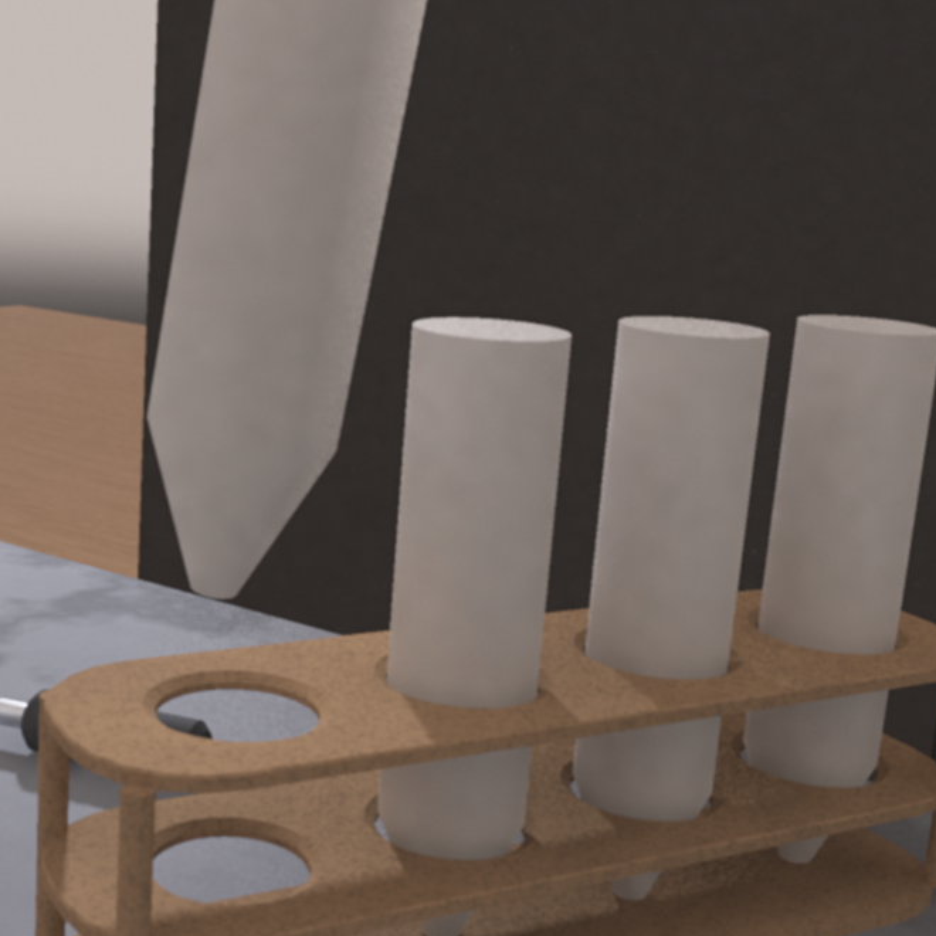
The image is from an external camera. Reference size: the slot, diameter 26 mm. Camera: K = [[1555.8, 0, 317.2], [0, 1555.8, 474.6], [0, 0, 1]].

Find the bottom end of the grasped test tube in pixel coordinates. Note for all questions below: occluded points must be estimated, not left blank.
(213, 589)

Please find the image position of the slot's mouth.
(238, 703)

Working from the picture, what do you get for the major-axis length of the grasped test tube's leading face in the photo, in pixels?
46 px

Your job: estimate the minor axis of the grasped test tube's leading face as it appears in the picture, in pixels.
17 px

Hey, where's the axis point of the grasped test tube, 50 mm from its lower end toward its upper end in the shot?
(279, 229)

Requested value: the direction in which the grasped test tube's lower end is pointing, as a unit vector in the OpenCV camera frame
[-0.19, 0.94, 0.29]

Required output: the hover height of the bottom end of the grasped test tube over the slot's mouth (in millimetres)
26.7 mm

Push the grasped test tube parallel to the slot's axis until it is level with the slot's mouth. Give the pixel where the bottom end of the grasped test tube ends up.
(205, 770)

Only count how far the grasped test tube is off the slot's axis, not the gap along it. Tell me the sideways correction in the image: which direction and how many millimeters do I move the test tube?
Right, 4.4 mm

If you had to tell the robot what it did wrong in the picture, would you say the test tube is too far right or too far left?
I'd say it's too far left.

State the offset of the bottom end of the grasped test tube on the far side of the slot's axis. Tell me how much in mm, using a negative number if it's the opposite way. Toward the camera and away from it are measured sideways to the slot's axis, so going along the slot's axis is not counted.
-25.7

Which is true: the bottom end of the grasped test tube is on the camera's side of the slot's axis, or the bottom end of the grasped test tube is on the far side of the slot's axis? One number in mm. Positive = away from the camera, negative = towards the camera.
-25.7

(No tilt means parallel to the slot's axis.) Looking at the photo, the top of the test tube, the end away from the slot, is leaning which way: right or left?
right

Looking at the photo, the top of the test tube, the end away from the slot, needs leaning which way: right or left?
left

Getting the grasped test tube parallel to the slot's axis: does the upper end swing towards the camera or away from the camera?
away

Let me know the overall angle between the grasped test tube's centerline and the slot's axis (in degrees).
8°
